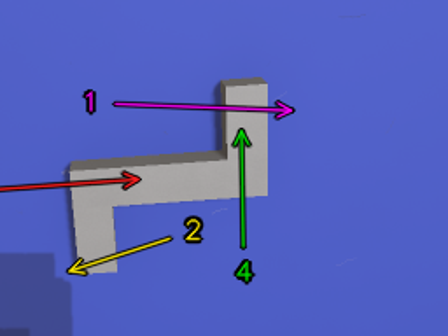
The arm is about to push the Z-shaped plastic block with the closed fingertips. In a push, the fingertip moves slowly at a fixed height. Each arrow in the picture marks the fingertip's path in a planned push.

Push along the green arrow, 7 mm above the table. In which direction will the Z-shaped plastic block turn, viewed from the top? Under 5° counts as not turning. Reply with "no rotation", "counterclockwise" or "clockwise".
counterclockwise

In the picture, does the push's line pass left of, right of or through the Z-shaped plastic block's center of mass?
Right of it

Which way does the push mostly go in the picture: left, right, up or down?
up
